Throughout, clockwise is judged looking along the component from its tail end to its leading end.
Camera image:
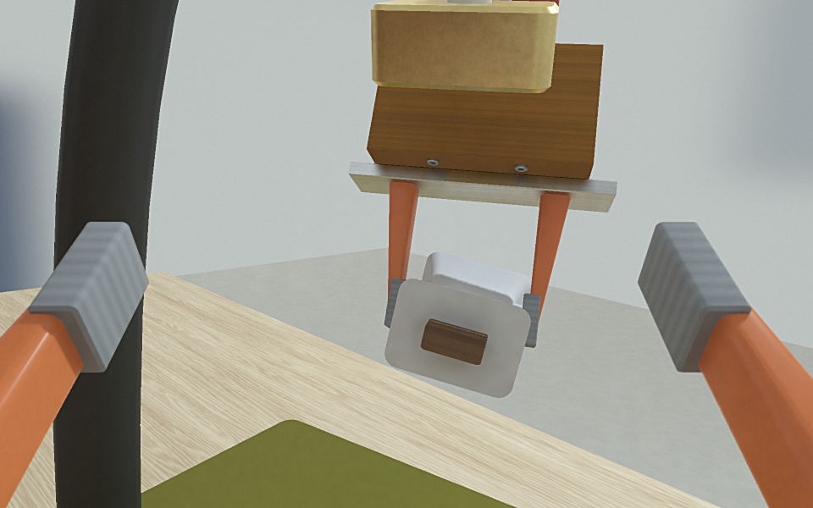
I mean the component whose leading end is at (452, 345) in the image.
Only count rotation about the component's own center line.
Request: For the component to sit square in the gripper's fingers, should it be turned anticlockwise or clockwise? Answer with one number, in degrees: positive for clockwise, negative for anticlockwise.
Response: 9

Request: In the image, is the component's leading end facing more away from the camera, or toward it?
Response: toward

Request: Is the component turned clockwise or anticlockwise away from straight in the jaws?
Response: anticlockwise
